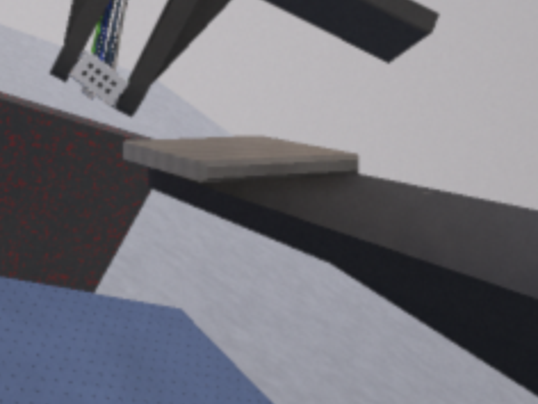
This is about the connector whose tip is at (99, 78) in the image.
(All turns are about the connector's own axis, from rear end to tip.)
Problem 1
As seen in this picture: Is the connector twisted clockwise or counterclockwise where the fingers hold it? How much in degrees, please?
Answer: 9 degrees clockwise
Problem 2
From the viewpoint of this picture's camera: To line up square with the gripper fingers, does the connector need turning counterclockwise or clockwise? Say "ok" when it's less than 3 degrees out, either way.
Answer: Counterclockwise
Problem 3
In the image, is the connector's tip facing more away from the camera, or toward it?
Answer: Toward
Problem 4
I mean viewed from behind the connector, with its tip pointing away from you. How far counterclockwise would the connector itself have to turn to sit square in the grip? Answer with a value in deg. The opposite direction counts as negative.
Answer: -9
